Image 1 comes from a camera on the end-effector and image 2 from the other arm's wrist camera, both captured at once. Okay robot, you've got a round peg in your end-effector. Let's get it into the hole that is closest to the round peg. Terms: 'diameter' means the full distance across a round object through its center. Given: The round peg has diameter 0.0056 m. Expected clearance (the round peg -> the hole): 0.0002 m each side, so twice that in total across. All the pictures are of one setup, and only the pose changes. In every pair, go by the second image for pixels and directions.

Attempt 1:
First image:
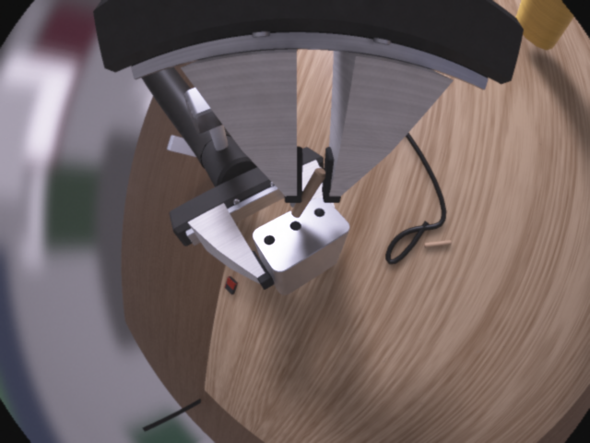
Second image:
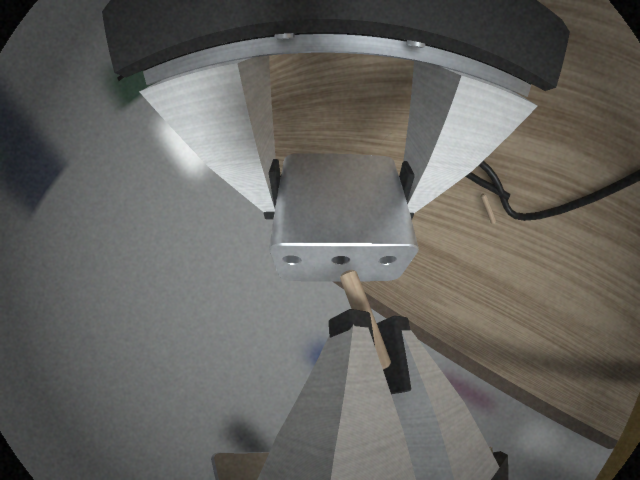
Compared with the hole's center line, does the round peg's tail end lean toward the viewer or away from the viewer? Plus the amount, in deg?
12 degrees away
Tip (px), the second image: (347, 272)
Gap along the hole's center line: 5.5 mm

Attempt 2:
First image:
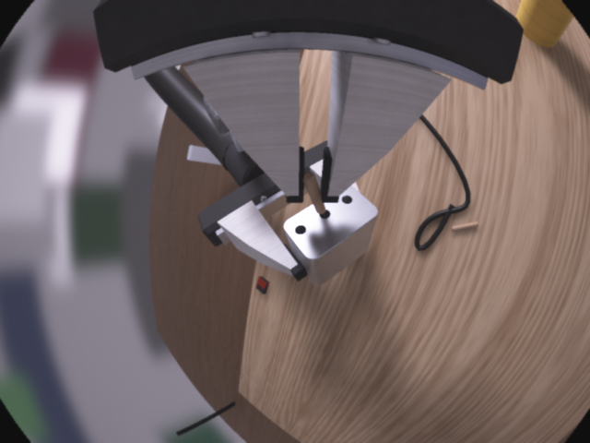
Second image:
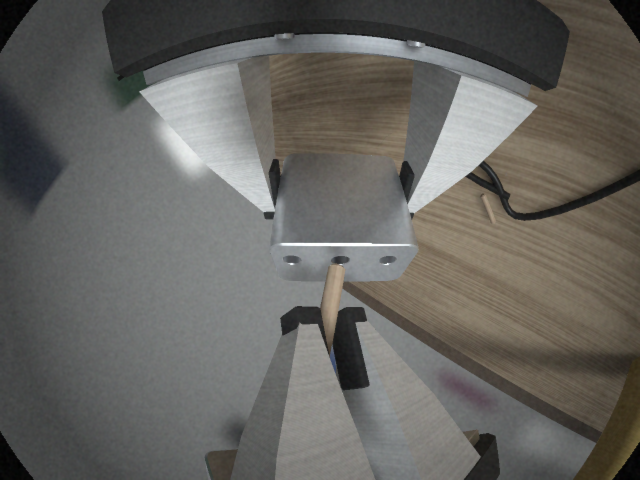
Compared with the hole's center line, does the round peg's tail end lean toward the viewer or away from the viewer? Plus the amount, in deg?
3 degrees away
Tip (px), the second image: (337, 266)
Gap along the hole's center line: 2.8 mm

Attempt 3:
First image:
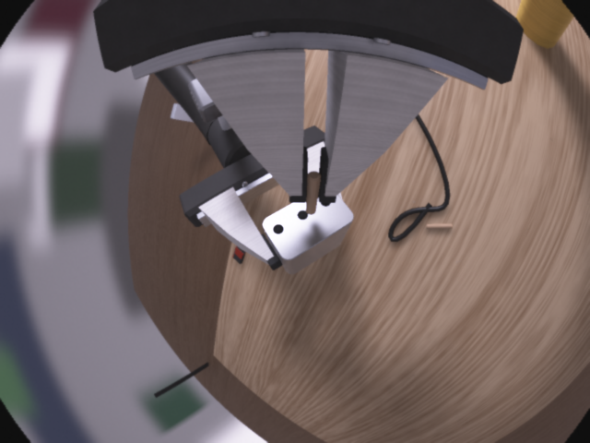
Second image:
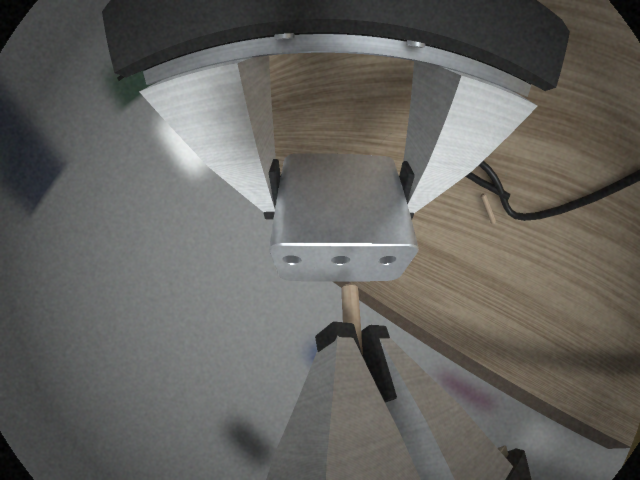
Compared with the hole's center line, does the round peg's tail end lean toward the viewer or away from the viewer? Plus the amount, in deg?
0 degrees
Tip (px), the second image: (349, 285)
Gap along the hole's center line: 7.7 mm

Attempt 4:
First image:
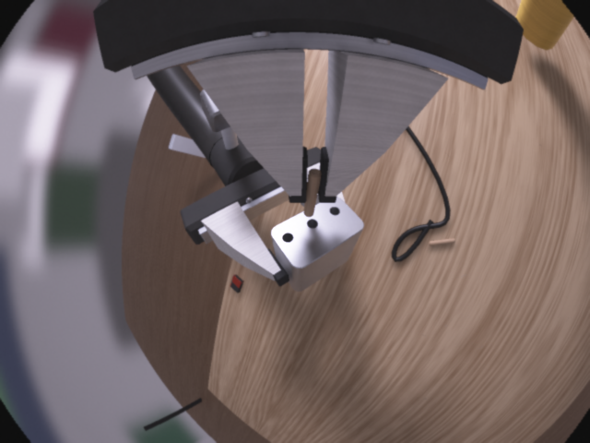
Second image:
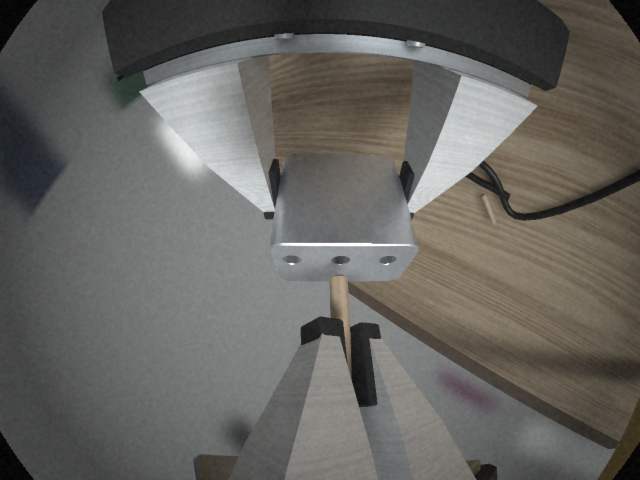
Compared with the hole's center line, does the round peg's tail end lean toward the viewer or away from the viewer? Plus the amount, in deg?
3 degrees away
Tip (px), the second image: (338, 276)
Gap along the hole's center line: 7.0 mm

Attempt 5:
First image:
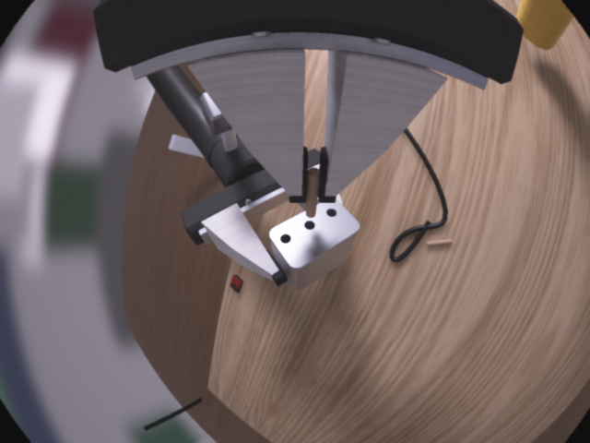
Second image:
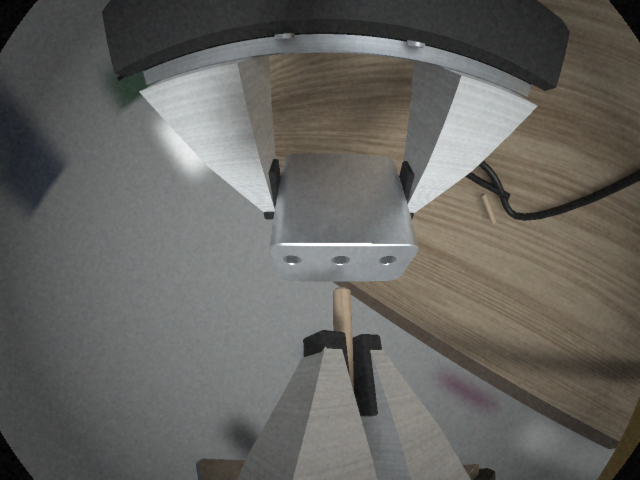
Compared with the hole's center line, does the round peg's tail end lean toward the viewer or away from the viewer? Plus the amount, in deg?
0 degrees
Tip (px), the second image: (341, 288)
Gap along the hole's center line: 10.1 mm

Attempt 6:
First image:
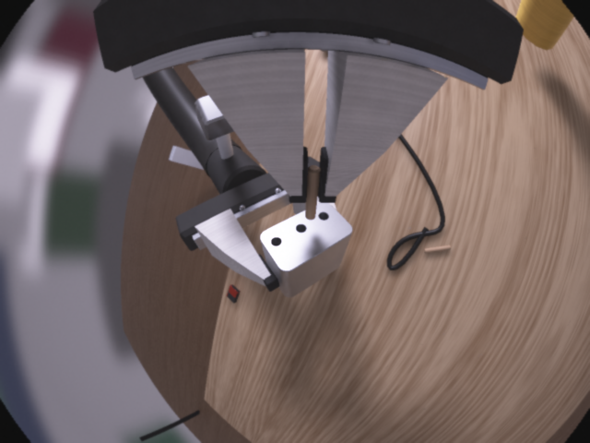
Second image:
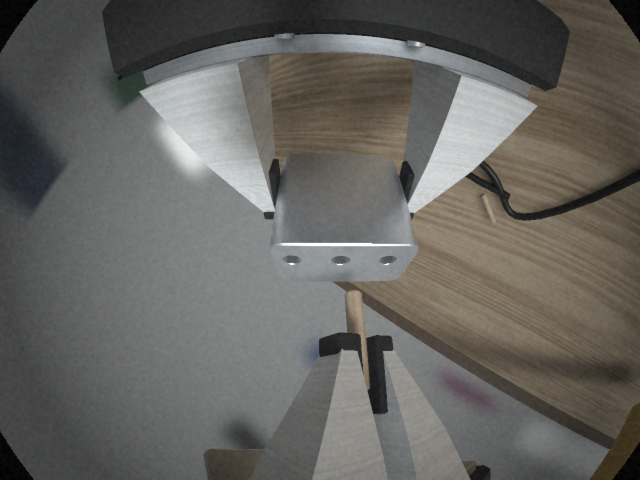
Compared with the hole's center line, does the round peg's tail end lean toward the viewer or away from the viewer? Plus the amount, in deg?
2 degrees toward
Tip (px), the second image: (352, 291)
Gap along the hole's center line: 10.1 mm
